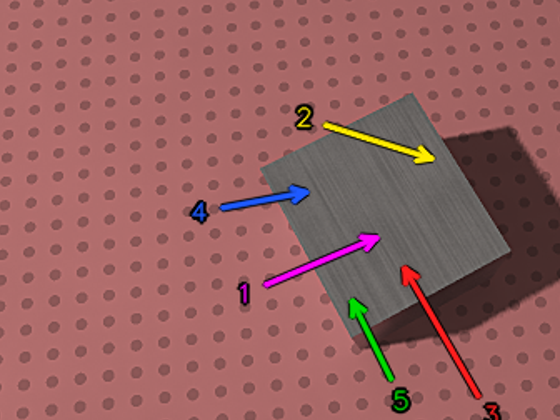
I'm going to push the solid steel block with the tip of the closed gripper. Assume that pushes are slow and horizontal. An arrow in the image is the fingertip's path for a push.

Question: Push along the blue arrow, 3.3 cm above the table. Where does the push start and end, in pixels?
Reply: From (222, 207) to (306, 192)

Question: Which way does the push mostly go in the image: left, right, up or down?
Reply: right

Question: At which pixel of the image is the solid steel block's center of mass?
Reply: (385, 227)

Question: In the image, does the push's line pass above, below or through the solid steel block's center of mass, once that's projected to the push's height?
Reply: Above it

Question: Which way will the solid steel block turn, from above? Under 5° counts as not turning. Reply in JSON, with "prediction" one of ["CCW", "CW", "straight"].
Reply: {"prediction": "CW"}
